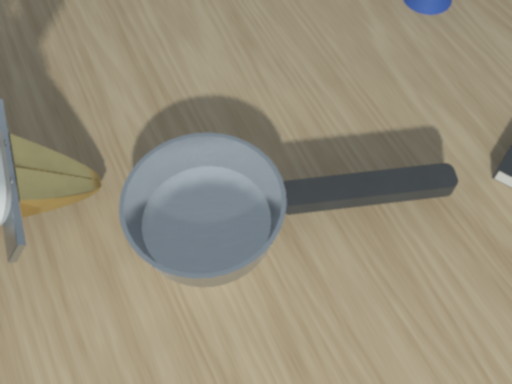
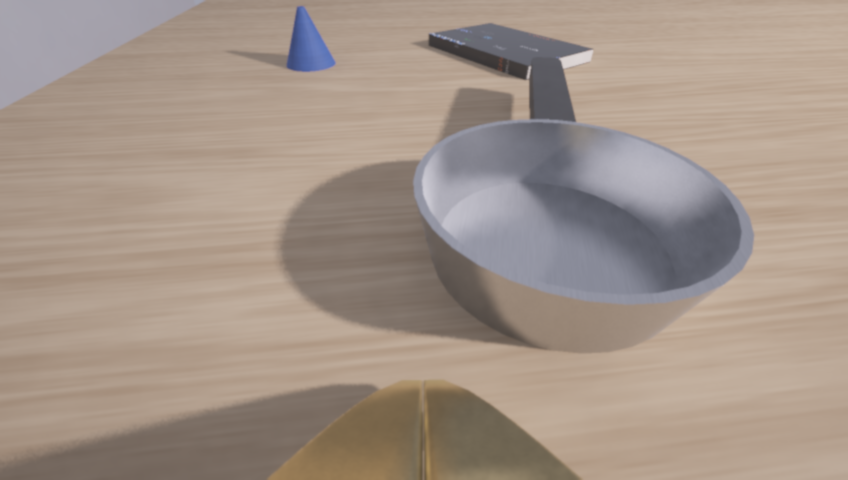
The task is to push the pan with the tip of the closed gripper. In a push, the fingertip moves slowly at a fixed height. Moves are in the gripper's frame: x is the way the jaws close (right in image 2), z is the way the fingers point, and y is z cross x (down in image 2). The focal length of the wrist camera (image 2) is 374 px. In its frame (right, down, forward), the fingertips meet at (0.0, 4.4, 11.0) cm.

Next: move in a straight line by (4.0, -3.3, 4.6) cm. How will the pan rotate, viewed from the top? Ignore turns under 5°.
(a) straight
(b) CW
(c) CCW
a

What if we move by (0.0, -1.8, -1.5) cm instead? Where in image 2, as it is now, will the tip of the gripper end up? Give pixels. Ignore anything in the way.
(422, 349)
